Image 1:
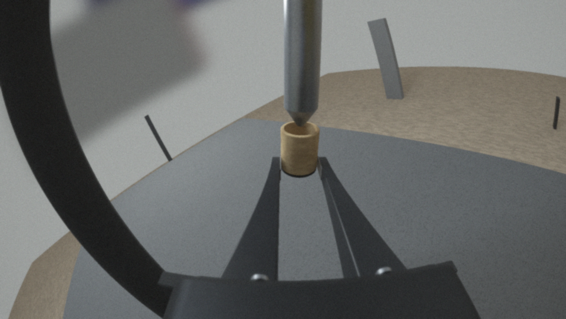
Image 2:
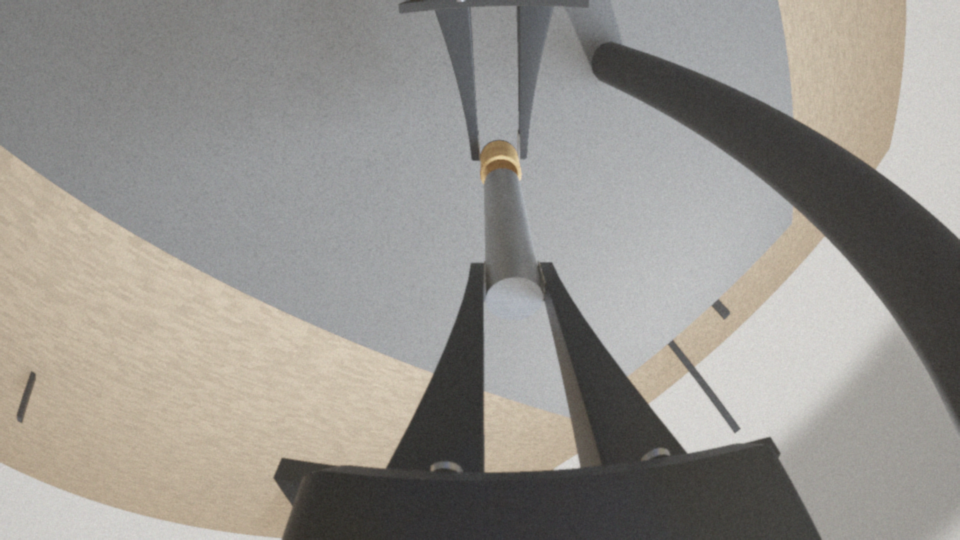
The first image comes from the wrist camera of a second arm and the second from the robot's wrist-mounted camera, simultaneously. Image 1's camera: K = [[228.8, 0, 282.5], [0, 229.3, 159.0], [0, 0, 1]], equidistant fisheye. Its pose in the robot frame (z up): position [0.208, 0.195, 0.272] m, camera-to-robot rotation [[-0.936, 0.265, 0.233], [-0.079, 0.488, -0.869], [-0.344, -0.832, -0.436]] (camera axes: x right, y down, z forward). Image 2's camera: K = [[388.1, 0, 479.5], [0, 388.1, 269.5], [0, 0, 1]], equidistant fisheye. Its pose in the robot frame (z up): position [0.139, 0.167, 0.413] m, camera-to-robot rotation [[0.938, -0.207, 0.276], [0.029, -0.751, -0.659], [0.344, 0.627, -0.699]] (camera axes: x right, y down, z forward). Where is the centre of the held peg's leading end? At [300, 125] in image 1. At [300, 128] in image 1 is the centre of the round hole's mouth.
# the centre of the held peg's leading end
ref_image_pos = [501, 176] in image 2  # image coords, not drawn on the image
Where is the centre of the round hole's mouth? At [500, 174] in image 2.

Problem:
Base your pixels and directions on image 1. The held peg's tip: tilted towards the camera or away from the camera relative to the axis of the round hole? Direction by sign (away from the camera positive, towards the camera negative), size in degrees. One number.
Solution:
1
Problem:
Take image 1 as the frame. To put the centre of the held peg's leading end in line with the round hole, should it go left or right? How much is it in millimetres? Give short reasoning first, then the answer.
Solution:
Tip at [300, 125], round hole at [300, 128]
Gap along the axis ≈ 2.2 mm
Pushed straight in, it lands at [300, 128]
Its miss has a component of 0.0 px left
Scale that way ≈ 1.57 px/mm
Offset = 0.0 / 1.57 = 0.0 mm
=> 0.0 mm
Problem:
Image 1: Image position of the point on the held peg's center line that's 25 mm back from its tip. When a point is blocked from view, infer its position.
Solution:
[301, 86]
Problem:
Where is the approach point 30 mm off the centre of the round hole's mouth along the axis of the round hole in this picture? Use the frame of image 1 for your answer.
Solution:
[301, 81]
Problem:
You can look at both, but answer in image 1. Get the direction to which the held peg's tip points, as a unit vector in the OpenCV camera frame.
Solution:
[0.00, 0.84, 0.54]
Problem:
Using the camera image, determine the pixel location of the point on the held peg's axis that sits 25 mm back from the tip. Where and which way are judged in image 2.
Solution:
[503, 194]
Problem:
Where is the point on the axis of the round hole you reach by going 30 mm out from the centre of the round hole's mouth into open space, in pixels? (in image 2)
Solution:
[503, 197]
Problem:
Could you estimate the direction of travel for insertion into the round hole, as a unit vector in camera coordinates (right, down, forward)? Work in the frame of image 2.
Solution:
[0.00, -0.62, 0.79]
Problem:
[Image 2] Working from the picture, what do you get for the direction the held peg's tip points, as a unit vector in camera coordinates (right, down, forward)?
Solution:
[0.00, -0.61, 0.79]
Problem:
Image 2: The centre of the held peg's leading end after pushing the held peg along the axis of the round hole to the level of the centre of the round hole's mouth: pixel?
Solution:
[500, 174]
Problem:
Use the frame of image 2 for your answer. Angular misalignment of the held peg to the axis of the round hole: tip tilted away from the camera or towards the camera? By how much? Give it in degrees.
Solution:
away, 1°
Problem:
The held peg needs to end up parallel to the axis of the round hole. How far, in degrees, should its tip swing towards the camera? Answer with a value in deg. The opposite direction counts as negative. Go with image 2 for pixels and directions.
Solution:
1
